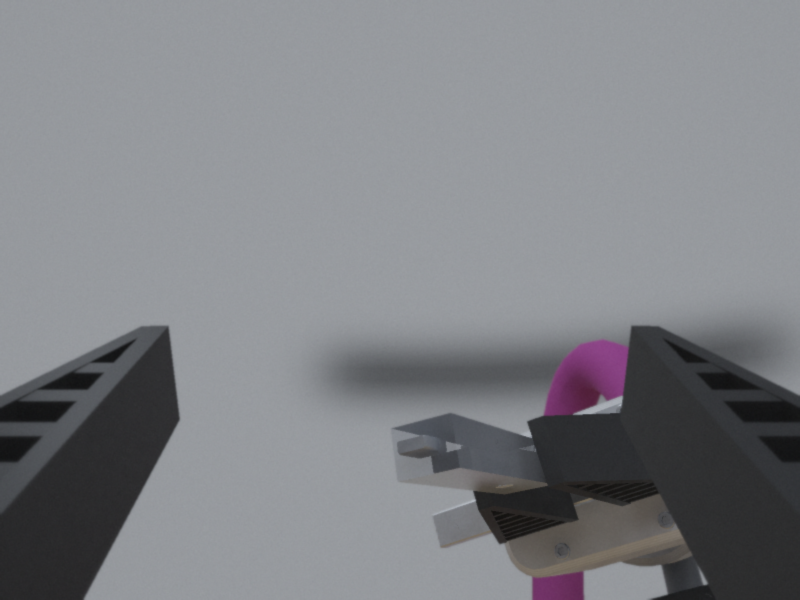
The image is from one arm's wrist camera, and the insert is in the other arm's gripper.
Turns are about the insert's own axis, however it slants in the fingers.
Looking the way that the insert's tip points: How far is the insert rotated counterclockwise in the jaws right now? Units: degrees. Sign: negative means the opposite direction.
7
